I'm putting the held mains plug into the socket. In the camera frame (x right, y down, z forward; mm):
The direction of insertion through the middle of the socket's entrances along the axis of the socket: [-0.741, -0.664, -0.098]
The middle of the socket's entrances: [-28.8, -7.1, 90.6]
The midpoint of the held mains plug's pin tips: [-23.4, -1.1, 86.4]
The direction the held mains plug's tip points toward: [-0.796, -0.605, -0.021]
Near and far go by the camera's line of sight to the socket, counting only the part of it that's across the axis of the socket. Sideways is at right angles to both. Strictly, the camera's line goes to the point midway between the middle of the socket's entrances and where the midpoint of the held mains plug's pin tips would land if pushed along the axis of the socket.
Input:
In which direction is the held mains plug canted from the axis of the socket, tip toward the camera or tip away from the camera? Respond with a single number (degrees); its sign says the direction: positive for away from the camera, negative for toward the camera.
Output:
5

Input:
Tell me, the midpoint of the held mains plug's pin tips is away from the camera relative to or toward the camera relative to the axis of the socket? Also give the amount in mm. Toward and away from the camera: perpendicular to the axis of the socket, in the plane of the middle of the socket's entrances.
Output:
4.7 mm toward

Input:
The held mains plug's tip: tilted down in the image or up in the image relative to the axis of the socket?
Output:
Down

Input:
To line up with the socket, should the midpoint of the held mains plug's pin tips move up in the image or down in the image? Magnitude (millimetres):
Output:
1.7 mm up
